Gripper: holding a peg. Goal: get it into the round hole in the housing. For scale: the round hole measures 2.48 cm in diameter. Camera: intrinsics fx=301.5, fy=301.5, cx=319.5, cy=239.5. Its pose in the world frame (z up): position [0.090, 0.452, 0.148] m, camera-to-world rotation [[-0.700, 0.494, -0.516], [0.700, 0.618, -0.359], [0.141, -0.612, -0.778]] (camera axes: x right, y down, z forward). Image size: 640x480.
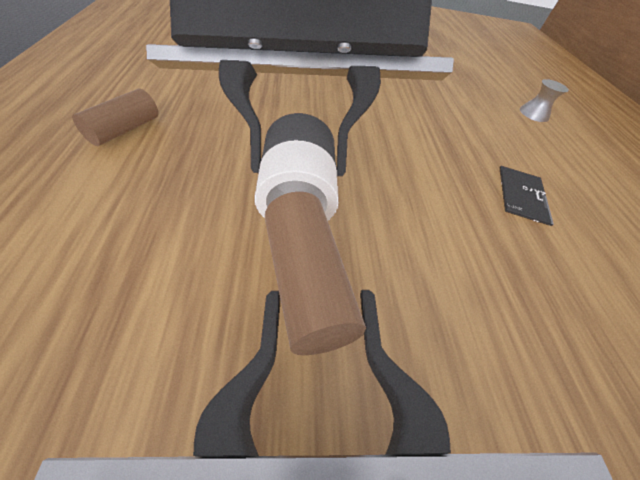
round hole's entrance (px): x=296, y=204
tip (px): x=293, y=213
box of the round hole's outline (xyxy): [265, 180, 327, 224]
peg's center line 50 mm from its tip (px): x=328, y=340
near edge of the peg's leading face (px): x=295, y=191
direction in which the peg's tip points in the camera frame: [-0.25, -0.78, 0.57]
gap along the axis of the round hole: 7 mm
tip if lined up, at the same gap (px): x=296, y=217
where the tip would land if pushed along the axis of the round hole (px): x=294, y=199
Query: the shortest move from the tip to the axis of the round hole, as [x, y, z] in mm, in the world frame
[-0.7, 0.7, -2.5]
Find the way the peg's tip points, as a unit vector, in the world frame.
[-0.51, -0.86, -0.01]
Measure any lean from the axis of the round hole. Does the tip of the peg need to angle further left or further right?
Further right
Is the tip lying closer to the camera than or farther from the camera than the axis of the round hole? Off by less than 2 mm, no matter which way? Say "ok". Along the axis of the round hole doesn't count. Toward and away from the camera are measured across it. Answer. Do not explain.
closer
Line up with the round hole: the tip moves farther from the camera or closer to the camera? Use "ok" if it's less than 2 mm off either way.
farther
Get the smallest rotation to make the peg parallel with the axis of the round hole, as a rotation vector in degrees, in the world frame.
[0, 0, -14]
